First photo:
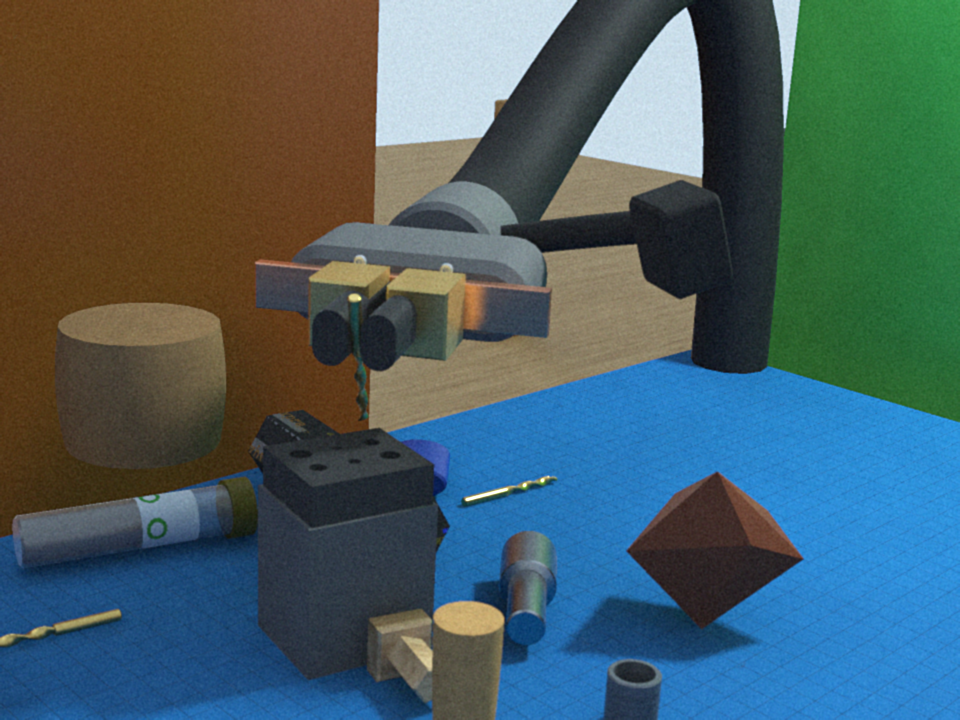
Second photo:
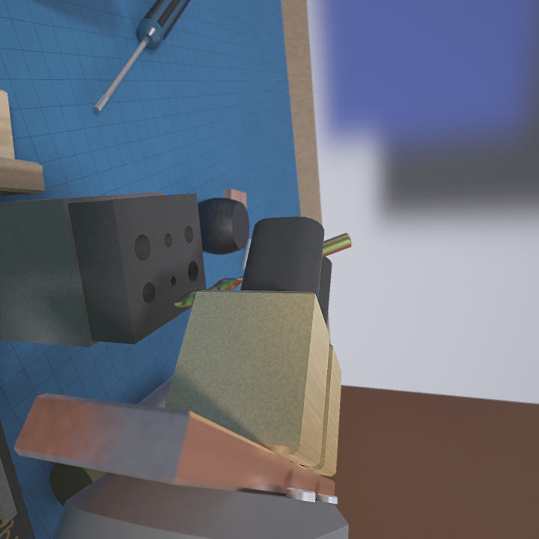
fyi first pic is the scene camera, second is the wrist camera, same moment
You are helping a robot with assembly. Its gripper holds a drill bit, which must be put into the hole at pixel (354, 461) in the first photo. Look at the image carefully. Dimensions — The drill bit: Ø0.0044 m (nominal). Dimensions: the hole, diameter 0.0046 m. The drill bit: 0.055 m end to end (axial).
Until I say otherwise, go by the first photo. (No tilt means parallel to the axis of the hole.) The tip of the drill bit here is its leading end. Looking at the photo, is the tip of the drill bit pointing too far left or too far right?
It's pointing too far right.
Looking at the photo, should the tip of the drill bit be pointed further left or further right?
It should be pointed further left.
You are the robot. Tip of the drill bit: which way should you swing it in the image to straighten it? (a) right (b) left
b
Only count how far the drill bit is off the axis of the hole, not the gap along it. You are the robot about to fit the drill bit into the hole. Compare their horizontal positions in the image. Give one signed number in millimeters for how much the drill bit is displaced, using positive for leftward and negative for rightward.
-3 mm
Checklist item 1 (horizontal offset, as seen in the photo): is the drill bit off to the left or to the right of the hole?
Right
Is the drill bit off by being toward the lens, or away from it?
Away from the lens, 21 mm.
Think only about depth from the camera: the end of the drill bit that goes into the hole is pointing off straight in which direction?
Away from the camera
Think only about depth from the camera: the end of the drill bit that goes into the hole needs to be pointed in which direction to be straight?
Toward the camera
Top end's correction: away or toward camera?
away
